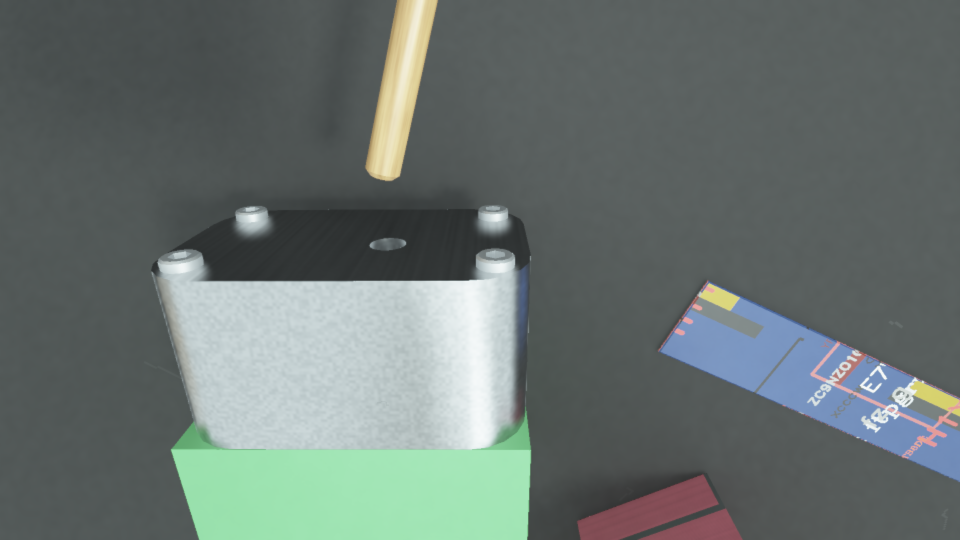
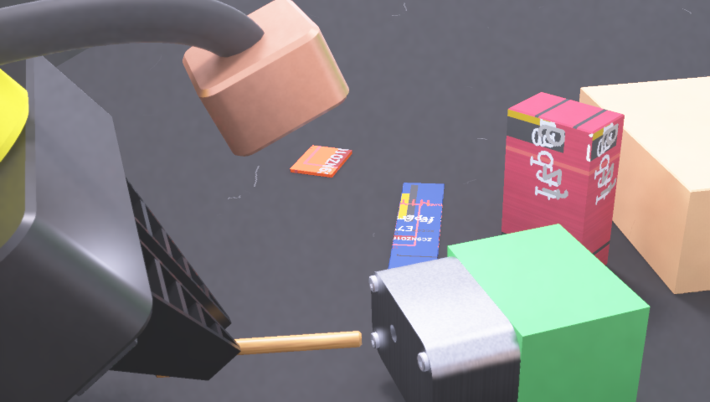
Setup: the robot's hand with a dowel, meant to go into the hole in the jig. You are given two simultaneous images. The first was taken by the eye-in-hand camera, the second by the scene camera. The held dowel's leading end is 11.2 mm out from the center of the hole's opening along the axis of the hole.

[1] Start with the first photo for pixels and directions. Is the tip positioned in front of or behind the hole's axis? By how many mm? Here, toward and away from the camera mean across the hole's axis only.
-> 0.6 mm in front

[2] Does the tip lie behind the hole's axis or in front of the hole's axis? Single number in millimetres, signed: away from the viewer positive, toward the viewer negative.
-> -0.6

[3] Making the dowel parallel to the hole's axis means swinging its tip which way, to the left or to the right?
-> right

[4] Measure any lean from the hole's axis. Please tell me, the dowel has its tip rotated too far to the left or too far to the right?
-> Too far to the left.

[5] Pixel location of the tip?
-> [381, 176]

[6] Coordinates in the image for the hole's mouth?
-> [388, 244]

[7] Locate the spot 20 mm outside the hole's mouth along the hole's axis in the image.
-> [377, 116]

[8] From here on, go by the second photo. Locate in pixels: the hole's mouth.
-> [393, 333]

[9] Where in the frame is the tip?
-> [361, 338]

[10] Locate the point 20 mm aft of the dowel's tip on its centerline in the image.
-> [301, 342]

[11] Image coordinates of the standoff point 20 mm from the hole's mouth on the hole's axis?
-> [336, 346]

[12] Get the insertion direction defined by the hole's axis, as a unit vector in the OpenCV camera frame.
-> [0.95, -0.17, 0.26]

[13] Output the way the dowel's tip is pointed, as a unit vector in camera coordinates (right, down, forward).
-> [1.00, -0.06, 0.01]

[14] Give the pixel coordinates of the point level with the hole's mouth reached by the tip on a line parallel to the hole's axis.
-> [393, 331]

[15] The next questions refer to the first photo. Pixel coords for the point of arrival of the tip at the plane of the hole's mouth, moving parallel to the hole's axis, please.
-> [387, 245]
